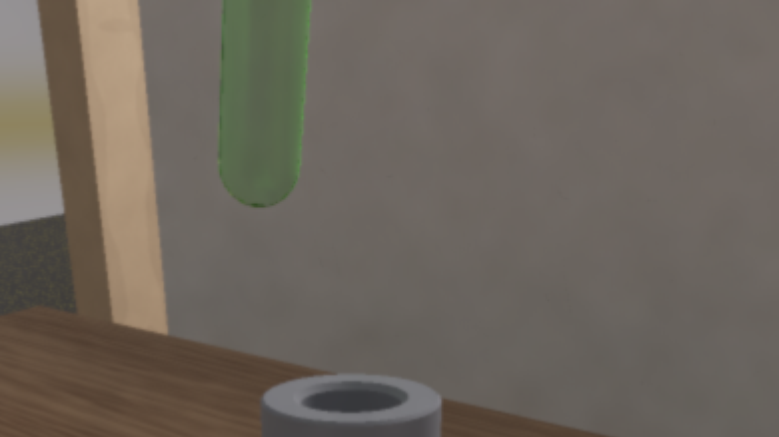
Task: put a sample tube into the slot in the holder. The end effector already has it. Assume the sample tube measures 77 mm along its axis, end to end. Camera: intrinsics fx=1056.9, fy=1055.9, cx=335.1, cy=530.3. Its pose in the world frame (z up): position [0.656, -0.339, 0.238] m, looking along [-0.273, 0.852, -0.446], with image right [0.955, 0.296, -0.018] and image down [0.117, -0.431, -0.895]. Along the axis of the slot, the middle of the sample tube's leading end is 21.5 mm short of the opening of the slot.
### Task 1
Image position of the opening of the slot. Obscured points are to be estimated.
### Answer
(350,396)
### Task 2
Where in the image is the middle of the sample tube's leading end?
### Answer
(257,205)
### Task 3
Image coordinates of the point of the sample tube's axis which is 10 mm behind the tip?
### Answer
(261,115)
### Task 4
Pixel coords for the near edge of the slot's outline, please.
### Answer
(353,410)
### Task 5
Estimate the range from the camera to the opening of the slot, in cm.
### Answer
12.8 cm
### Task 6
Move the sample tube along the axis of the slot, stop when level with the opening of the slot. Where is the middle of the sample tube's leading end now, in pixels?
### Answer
(263,384)
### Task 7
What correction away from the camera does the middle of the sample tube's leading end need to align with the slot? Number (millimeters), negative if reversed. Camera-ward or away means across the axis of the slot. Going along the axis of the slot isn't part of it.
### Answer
-5.9
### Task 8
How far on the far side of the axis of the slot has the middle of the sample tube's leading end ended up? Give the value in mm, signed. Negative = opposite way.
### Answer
+5.9
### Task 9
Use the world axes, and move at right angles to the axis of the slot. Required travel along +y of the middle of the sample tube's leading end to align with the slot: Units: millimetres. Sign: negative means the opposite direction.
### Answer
-2.1
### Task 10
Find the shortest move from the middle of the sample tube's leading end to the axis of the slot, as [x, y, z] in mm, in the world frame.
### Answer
[12.0, -2.1, 0.2]
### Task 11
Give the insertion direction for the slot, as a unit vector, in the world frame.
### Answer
[0.01, -0.06, -1.00]
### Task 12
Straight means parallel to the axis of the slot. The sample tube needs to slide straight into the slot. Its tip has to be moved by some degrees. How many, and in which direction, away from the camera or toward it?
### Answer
7.0 degrees, toward the camera.
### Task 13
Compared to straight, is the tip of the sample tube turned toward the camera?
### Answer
No
